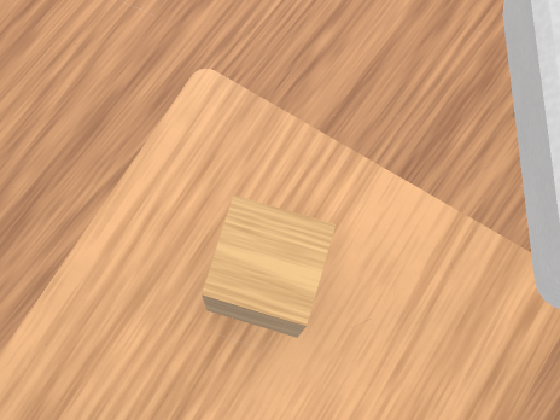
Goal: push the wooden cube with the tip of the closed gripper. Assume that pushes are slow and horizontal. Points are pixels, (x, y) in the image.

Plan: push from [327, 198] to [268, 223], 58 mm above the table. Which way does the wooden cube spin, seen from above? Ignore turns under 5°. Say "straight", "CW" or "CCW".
CCW
